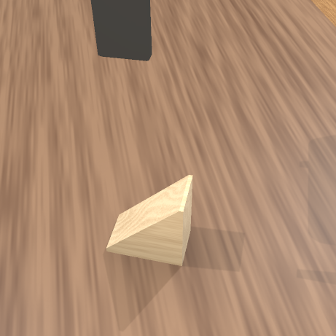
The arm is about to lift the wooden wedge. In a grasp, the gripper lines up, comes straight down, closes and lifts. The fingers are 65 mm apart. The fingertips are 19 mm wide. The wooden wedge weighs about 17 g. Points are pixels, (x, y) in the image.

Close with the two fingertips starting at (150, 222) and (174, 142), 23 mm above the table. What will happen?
A finger hits the wooden wedge on the way in.
